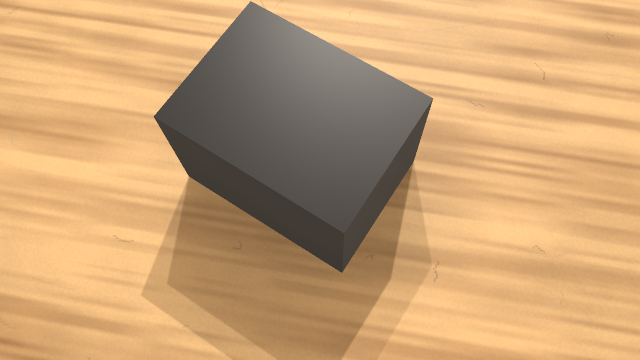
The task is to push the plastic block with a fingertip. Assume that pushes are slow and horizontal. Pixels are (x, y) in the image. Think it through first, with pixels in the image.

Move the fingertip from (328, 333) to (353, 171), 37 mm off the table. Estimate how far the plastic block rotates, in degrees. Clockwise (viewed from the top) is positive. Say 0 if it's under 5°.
Center of mass: (297, 141)
Looking along the push, its line passes 19 mm right of the center of mass.
Pushing on the right turns it counterclockwise.
Answer: -25
